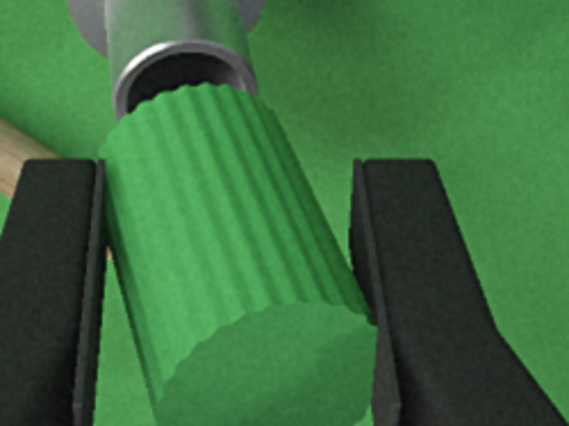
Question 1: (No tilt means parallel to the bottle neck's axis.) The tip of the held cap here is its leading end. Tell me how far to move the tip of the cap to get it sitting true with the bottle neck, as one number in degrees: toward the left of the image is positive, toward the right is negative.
-8.3°
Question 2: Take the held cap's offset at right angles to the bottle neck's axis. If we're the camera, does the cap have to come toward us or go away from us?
toward us
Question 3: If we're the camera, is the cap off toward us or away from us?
away from us
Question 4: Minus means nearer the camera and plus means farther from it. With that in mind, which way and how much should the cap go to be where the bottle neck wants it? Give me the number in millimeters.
-1.5 mm
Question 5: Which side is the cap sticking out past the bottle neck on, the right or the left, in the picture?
left
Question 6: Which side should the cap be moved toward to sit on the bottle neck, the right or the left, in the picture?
right
